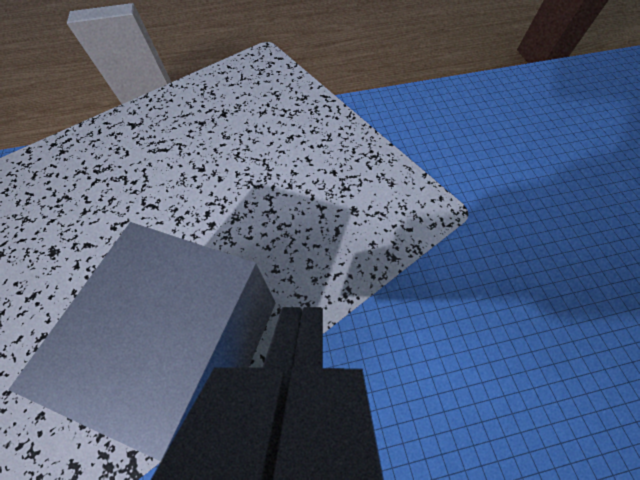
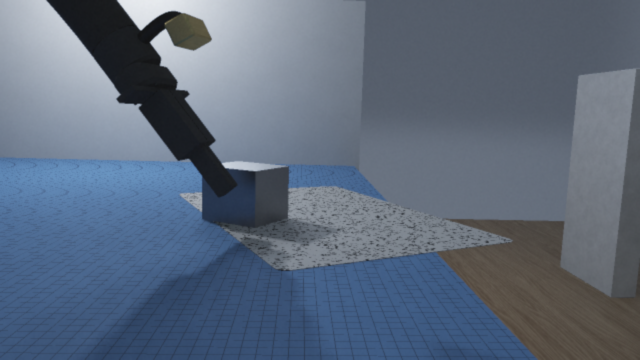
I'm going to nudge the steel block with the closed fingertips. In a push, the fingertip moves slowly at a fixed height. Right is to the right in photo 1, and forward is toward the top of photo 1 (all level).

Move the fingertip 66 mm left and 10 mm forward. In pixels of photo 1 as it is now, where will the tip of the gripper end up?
[160, 305]

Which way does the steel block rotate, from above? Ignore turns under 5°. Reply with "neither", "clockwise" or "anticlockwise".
anticlockwise
